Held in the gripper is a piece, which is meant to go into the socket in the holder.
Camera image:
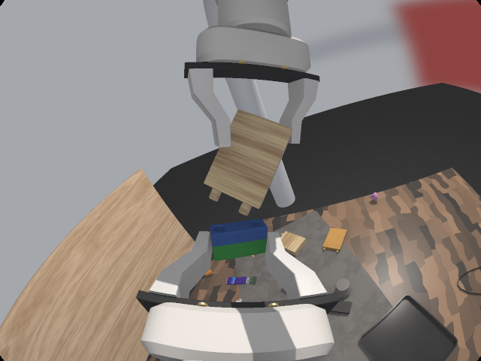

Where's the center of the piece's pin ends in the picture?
[227, 206]
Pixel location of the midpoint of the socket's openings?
[237, 226]
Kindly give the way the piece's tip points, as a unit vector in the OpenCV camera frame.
[-0.41, 0.91, -0.01]
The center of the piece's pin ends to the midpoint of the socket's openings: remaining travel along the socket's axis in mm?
8 mm
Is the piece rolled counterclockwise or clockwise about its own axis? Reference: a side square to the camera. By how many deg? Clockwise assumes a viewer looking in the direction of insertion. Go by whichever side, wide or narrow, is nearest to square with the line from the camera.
clockwise, 11°
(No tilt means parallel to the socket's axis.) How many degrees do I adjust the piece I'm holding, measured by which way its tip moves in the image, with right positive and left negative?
27°
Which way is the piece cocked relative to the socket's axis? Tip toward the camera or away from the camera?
toward
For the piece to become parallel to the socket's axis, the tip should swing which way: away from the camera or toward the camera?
away
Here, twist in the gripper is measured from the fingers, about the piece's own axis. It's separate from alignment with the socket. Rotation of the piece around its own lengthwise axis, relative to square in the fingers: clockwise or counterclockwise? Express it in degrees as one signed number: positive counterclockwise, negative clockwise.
-29
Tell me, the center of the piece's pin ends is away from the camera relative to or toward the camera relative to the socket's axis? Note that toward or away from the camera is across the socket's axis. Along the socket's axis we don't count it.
away
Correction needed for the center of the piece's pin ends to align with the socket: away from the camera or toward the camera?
toward
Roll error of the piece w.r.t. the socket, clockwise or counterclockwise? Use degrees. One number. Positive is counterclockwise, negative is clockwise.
-27
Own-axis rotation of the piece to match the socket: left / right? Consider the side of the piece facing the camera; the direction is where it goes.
right
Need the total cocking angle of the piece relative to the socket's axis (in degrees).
31°
